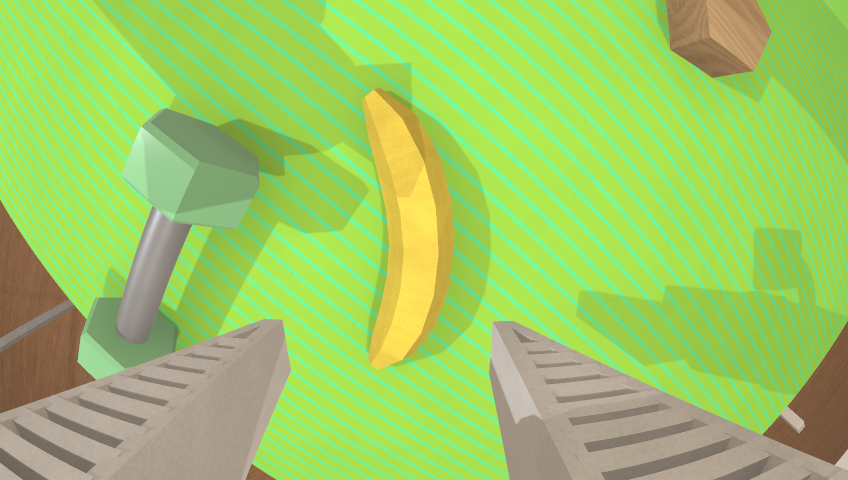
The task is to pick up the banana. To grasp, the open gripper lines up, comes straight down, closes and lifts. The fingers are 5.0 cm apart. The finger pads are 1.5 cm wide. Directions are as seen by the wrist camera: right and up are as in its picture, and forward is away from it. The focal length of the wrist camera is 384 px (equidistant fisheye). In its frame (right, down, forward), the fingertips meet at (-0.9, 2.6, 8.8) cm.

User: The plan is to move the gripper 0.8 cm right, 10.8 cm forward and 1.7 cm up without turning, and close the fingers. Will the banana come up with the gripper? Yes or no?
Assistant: Yes

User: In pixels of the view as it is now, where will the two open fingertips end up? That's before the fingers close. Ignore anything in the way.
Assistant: (372, 257) and (469, 257)

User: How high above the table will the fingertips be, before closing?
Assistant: 0.7 cm

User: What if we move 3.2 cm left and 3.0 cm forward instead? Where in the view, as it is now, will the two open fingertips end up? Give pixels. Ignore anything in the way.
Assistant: (230, 316) and (372, 322)

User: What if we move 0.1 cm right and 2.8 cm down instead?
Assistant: (300, 443) and (490, 448)
